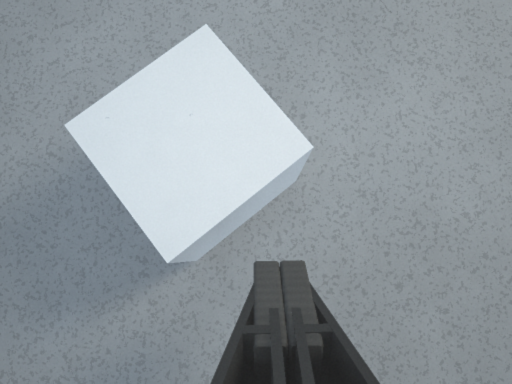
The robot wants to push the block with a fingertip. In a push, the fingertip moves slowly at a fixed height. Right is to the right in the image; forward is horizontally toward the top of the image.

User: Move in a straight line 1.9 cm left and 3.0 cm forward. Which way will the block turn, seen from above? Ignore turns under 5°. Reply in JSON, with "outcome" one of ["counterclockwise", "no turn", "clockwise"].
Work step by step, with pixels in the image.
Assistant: The push goes from [278, 287] to [215, 182].
In the image, it goes mostly up.
The center of mass is at [200, 158]. Projected to the push's height, it's at [193, 144].
The push's line passes through the center of mass.
Pushing up, through the center of mass, slides it with almost no turn.
Answer: {"outcome": "no turn"}
